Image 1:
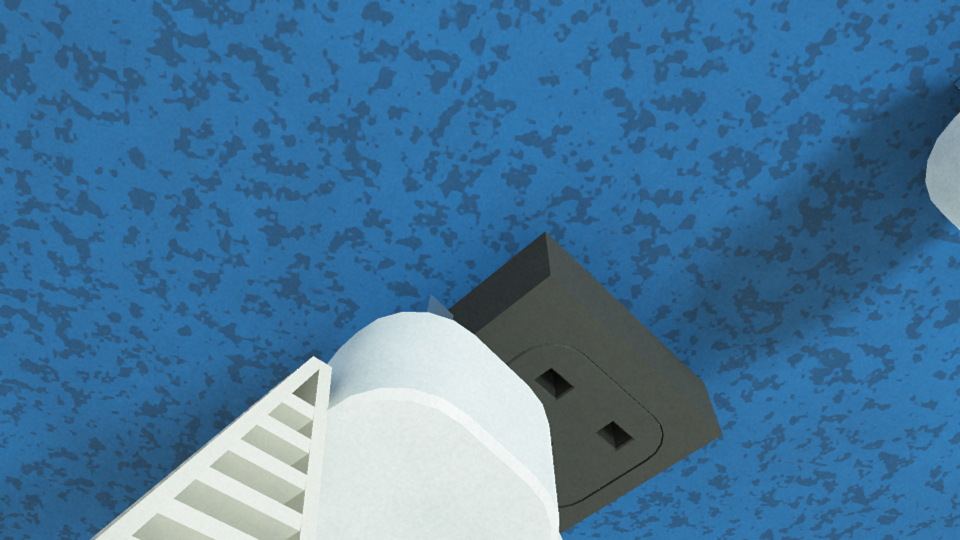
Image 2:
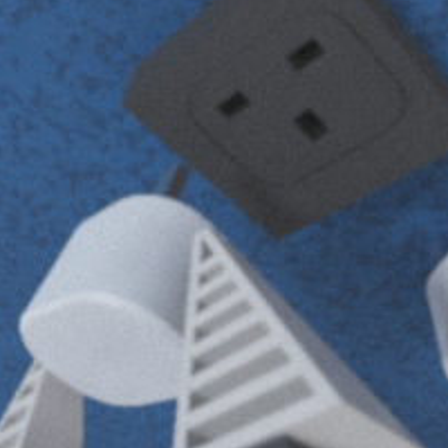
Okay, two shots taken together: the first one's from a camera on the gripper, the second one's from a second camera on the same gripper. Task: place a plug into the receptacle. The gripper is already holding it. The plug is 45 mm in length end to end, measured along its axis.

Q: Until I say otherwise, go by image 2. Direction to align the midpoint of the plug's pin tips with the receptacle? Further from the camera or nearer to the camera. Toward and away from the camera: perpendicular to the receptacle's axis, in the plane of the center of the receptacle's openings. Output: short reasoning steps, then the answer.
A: Image 2: tip at [174, 211], receptacle at [293, 107]
Image 1: tip at [440, 375], receptacle at [553, 431]
Let g be the gap along the axis, d the offset away from image 2's camera, and s the offset to the right in image 2
s ≈ -27.3 mm
In image 2 it looks 25.6 mm out along the axis: 0.57 g + 0.81 d + 0.13 s = 25.6
In image 1 it looks -13.1 mm out along the axis: 0.69 g - 0.11 d + 0.72 s = -13.1
Solving: g = 13.7 mm, d = 26.3 mm
Answer: nearer
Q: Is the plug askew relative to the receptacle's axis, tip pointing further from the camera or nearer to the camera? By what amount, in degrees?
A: 1° nearer
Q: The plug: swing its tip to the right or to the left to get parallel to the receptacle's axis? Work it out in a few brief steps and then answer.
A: Tip at [174, 211]
30 mm back along its center line: [131, 302]
If it were straight, that would be at [156, 305]
The difference has a component of 25.1 px to the left
At about 4.41 px/mm, that's 25.1 / 4.41 = 5.7 mm
Its back end leans asin(5.7 / 30) = 11° that way, so its tip points to the right
Answer: left
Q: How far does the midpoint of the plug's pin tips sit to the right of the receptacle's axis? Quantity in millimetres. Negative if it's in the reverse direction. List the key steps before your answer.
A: Tip at [174, 211], receptacle at [293, 107]
Gap along the axis ≈ 13.8 mm
Pushed straight in, it lands at [181, 176]
Its miss has a component of 104.2 px to the left
Scale that way ≈ 3.81 px/mm
Offset = 104.2 / 3.81 = 27.3 mm
Answer: -27.3
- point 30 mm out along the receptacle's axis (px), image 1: [564, 534]
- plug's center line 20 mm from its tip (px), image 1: [432, 428]
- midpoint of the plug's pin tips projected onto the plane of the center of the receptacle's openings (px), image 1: [443, 335]
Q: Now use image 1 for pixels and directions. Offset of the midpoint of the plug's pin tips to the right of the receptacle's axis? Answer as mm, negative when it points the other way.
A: -24.6
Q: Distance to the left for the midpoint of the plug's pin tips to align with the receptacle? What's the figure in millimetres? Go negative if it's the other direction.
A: -24.6
